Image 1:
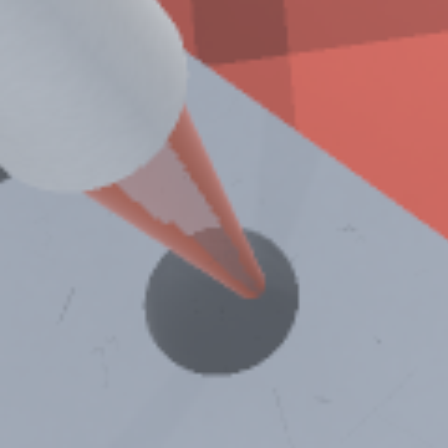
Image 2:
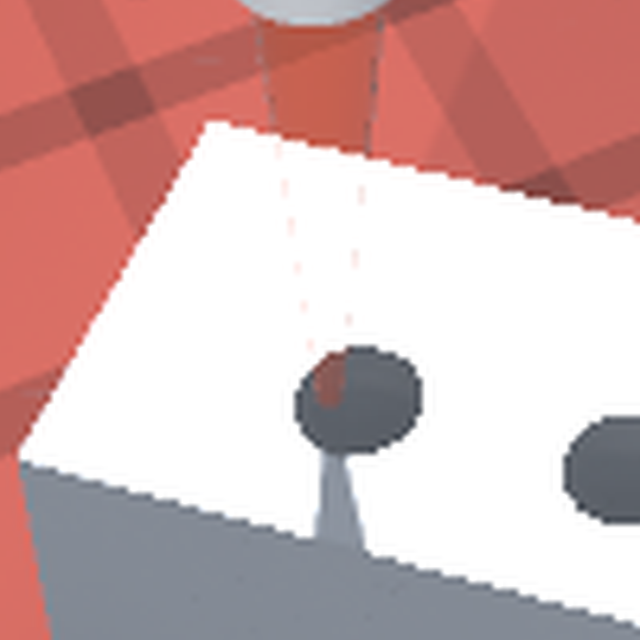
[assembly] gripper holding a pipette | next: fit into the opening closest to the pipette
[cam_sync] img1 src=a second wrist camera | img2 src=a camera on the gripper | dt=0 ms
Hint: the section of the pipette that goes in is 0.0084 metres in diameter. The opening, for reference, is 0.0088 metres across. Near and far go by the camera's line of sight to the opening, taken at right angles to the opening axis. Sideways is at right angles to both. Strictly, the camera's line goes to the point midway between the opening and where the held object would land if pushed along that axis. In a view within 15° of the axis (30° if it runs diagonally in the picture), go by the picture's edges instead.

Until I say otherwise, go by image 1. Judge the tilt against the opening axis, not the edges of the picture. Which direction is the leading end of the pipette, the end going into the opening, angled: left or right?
right
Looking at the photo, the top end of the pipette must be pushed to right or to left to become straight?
right
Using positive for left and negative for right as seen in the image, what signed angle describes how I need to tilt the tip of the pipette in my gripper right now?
4.8°
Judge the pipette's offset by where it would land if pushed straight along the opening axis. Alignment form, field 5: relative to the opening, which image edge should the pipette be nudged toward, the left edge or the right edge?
Left edge
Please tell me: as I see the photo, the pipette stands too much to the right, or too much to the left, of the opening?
Too much to the right
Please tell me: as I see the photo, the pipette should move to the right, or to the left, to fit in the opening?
To the left
